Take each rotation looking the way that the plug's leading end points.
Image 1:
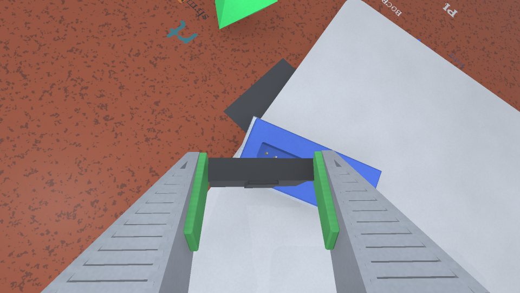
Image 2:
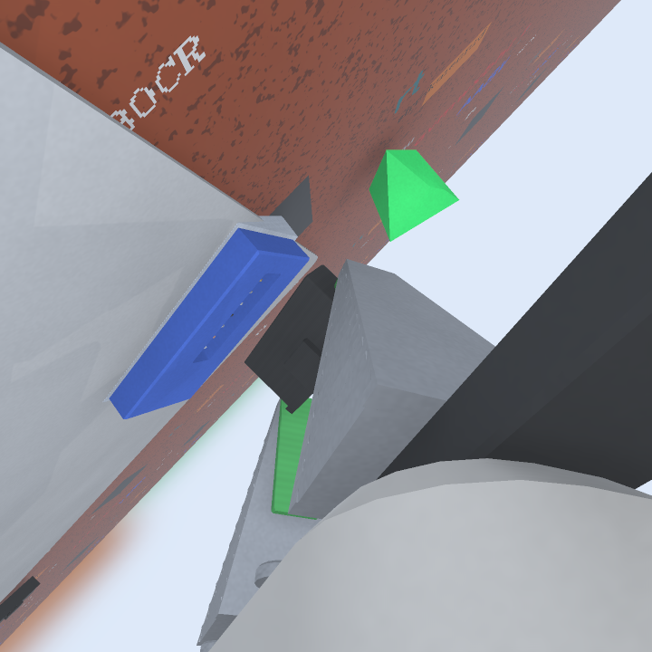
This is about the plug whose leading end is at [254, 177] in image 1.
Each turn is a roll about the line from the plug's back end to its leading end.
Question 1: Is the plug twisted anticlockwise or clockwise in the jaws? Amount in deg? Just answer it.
Anticlockwise, 2°
